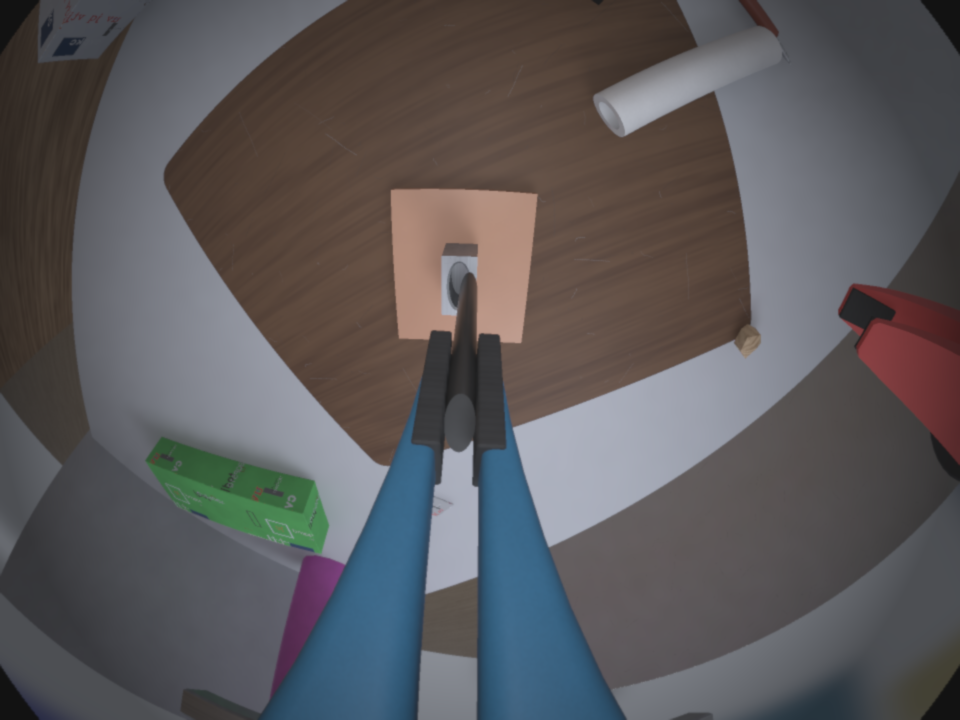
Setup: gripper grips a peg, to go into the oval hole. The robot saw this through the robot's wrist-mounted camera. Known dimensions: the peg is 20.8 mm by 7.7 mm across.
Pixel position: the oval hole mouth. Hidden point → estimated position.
(458, 286)
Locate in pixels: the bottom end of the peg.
(468, 295)
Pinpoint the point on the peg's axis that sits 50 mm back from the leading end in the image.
(463, 366)
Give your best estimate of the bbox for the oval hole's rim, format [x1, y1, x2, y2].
[448, 264, 468, 308]
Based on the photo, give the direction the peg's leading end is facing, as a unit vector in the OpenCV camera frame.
[0.00, -0.58, 0.81]
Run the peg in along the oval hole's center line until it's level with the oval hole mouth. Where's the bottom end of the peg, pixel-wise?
(469, 285)
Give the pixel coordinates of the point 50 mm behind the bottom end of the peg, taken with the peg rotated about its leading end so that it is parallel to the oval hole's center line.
(463, 363)
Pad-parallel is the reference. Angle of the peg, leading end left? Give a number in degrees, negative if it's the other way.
-0.1
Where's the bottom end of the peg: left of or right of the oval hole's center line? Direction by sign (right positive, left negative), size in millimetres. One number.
+4.4
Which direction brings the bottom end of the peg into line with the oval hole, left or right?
Left
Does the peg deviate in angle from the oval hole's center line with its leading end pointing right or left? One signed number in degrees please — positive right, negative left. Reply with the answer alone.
-0.1
